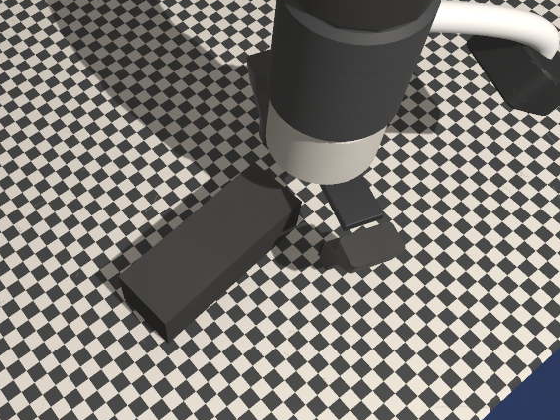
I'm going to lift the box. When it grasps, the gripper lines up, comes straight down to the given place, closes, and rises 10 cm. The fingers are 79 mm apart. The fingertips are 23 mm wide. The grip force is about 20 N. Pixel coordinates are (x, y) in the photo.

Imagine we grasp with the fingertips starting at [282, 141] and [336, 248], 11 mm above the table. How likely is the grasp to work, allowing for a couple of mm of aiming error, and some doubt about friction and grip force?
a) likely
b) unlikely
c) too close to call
b
